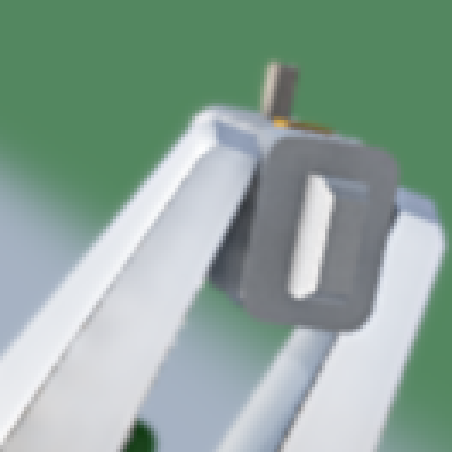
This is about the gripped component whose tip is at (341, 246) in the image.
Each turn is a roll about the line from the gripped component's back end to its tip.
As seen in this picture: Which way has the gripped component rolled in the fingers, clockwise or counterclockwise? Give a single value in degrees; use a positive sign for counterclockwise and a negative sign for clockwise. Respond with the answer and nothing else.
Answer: 11
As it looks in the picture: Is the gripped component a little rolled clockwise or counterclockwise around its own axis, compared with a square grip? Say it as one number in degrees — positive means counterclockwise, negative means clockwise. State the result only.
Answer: 11
